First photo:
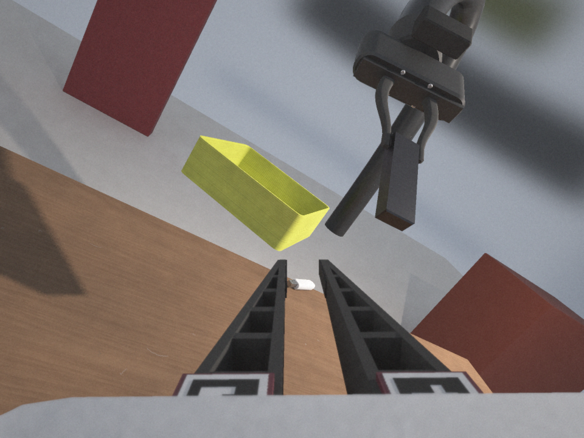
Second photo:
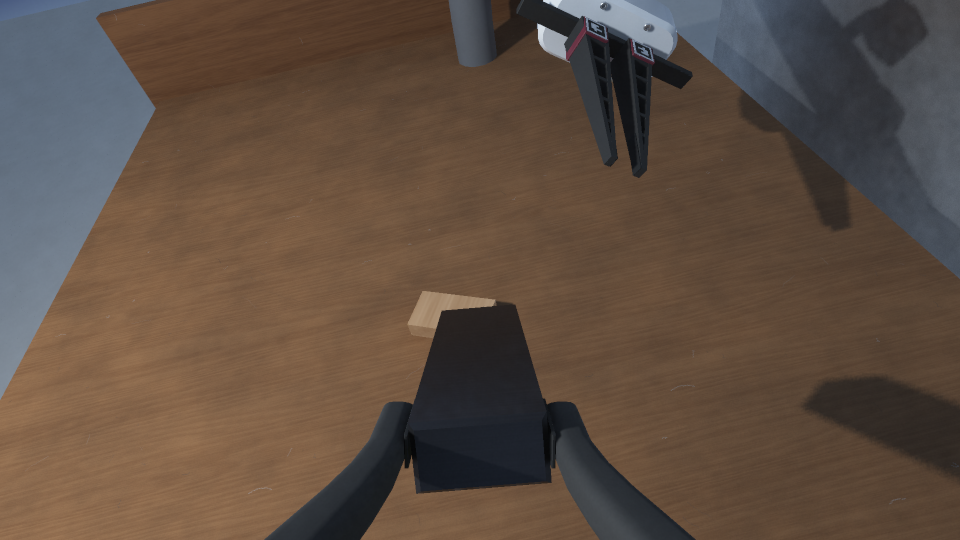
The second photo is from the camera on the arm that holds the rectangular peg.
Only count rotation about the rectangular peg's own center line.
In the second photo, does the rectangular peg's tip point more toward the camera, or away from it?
away
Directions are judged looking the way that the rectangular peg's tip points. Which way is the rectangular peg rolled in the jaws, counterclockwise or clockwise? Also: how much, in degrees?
counterclockwise, 5.0°
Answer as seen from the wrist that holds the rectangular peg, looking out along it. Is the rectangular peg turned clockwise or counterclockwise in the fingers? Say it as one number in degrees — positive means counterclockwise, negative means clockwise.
+5.0
